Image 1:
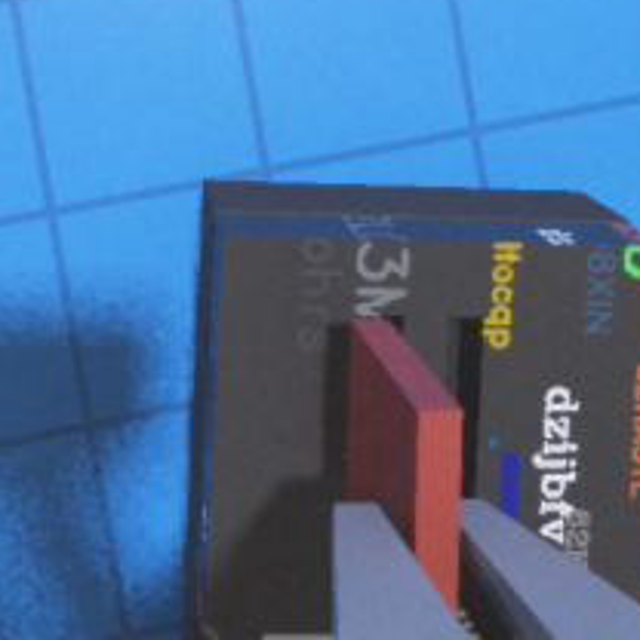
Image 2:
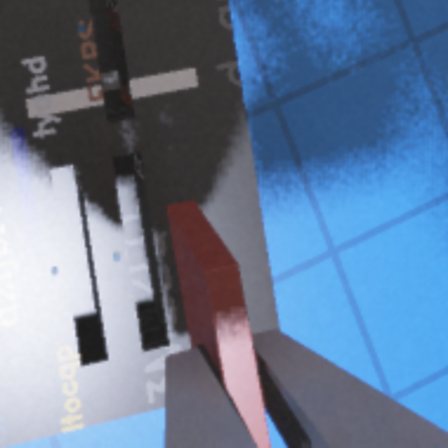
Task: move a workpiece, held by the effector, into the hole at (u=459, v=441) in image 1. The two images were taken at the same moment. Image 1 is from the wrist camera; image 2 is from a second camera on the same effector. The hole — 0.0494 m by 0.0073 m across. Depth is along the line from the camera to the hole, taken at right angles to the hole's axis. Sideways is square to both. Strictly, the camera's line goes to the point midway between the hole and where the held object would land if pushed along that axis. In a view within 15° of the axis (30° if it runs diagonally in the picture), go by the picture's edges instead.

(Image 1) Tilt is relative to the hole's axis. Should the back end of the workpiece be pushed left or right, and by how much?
Left, 3.1°
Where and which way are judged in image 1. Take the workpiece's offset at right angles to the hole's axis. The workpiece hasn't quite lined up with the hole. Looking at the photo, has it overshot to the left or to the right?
It has overshot to the left.
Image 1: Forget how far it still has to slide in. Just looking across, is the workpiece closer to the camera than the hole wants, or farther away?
closer
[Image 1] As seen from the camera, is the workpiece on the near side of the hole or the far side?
near
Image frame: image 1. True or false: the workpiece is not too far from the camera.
True
